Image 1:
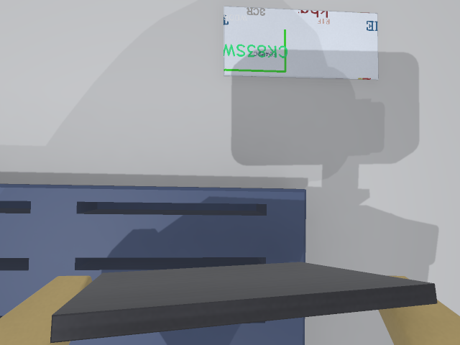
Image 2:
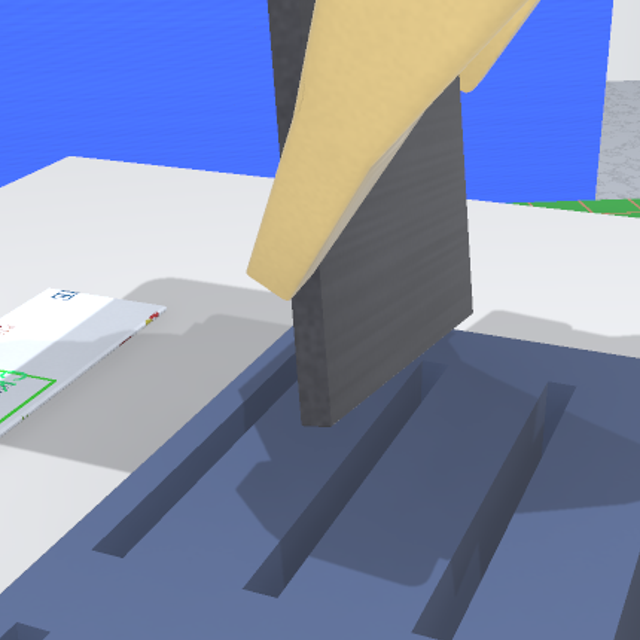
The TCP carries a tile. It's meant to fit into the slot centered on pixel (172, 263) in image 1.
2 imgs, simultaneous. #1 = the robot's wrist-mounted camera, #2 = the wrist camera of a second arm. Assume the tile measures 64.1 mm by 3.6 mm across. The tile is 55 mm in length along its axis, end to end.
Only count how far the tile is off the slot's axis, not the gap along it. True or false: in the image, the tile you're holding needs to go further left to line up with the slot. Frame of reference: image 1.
True
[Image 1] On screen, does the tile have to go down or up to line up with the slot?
Up
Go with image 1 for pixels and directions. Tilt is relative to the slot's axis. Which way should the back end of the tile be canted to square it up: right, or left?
It should be canted left.
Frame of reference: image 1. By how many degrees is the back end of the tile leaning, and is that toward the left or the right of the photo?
9°, toward the right.
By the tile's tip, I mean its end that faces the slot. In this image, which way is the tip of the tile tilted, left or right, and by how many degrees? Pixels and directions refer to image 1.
Left, 9 degrees
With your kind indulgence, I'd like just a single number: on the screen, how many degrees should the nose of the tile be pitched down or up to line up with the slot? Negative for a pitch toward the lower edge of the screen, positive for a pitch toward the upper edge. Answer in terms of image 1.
+9°
